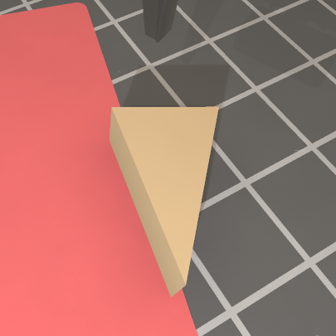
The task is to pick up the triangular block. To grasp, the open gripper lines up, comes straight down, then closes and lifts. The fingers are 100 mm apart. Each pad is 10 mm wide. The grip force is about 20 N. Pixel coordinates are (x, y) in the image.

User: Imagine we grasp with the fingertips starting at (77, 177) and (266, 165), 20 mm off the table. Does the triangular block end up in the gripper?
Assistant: Yes.
